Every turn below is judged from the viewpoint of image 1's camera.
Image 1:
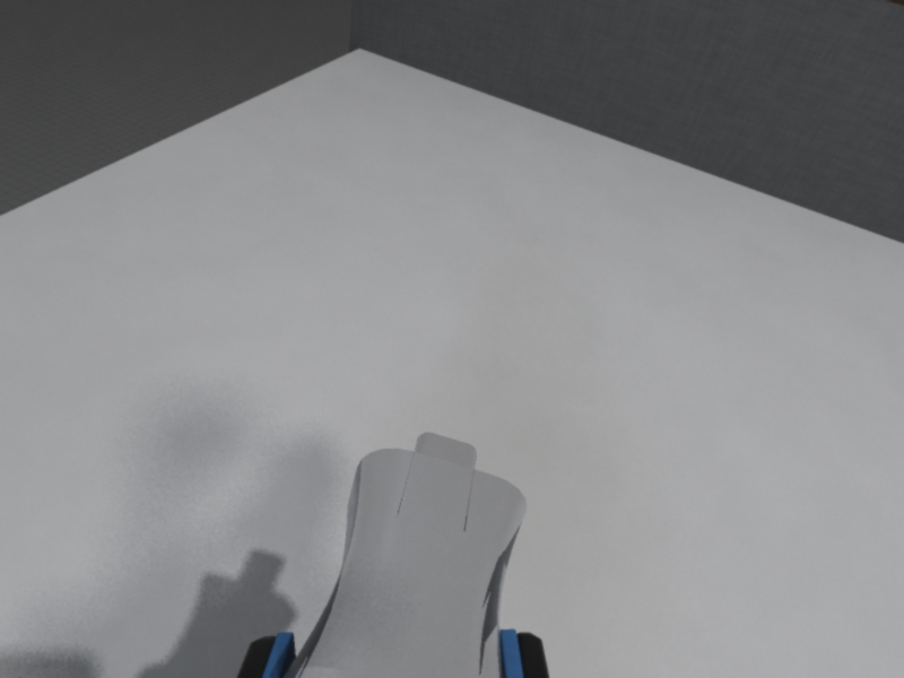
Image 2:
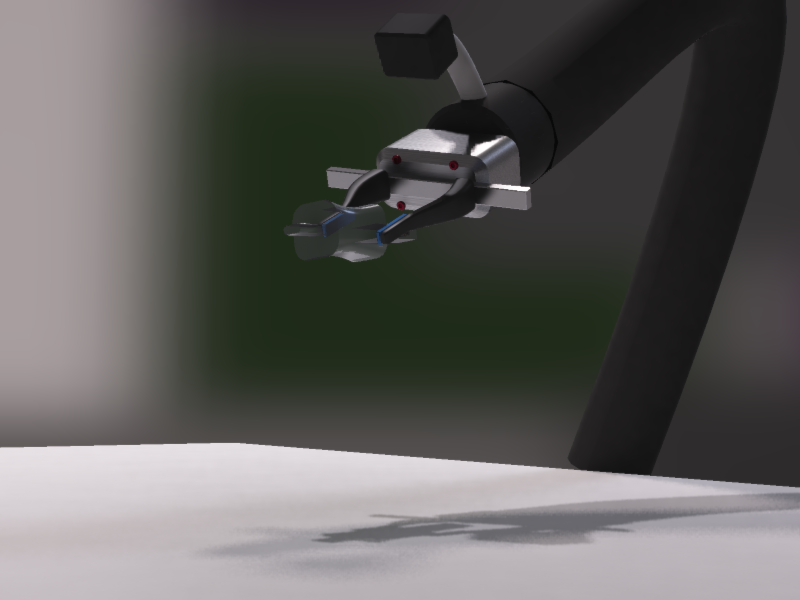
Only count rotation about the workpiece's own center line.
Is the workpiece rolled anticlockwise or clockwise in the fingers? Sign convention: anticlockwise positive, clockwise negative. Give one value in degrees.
-15
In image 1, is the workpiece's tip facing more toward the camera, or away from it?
Away
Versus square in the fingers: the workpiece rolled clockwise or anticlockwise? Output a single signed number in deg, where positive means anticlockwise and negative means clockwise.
-15
